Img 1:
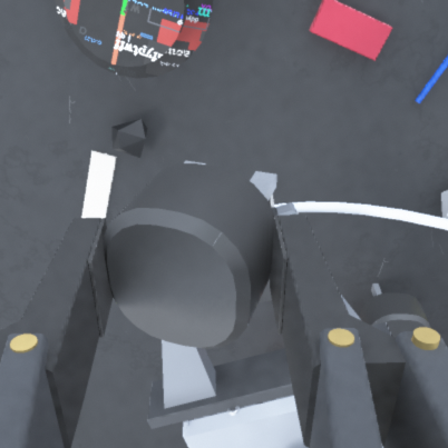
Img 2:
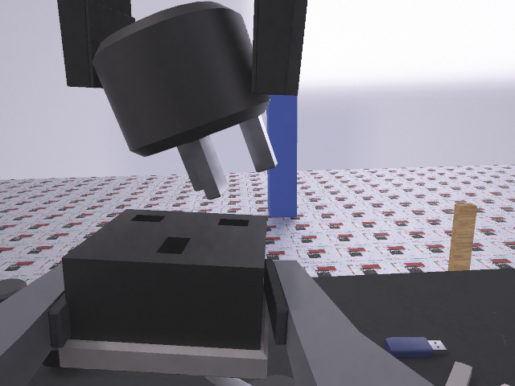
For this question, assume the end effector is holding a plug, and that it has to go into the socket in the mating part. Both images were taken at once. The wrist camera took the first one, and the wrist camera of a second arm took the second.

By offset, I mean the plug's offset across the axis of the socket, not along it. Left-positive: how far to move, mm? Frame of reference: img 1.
3.8 mm
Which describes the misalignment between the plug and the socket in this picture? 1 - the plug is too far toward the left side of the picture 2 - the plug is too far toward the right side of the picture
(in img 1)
2
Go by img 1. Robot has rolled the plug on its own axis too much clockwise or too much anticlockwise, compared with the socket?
clockwise
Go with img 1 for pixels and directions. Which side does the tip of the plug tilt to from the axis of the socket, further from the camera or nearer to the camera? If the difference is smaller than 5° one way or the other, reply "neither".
neither
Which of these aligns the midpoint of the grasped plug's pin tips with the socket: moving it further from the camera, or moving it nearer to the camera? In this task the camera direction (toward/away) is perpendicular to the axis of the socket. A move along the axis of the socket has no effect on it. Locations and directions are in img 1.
Further
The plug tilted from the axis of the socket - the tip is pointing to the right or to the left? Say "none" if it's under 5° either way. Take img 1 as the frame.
Right
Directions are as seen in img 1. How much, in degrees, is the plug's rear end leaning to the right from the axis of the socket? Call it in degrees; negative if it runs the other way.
-21
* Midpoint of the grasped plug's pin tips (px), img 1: [230, 200]
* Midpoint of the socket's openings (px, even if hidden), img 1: [224, 268]
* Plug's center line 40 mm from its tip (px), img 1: [180, 276]
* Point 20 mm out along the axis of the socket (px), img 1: [226, 303]
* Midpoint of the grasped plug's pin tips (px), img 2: [227, 187]
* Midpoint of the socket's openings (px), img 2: [182, 233]
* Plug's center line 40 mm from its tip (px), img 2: [176, 53]
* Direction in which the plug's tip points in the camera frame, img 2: [0.33, 0.92, 0.21]
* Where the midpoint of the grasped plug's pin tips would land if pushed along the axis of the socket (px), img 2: [226, 203]
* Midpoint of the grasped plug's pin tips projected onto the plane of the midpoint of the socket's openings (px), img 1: [230, 193]
